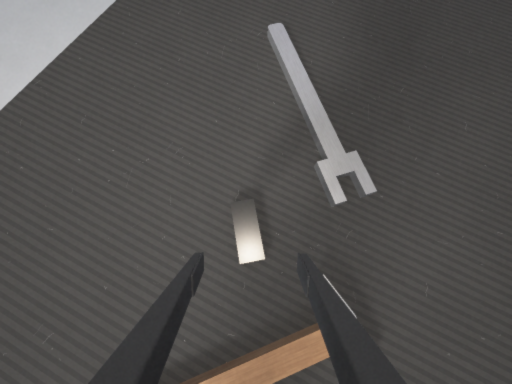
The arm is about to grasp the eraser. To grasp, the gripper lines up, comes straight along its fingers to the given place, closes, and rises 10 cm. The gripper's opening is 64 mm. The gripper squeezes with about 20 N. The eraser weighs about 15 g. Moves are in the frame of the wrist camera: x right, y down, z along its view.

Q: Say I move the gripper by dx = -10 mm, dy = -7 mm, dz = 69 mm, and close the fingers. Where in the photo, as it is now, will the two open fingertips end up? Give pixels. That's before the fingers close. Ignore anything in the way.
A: (210, 231) and (274, 232)

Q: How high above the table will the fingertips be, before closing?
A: 6 mm

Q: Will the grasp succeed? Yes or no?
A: Yes

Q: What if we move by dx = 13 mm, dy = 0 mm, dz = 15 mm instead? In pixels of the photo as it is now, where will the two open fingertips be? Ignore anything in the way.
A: (226, 254) and (310, 255)

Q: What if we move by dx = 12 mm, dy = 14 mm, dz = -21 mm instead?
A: (216, 295) and (324, 296)
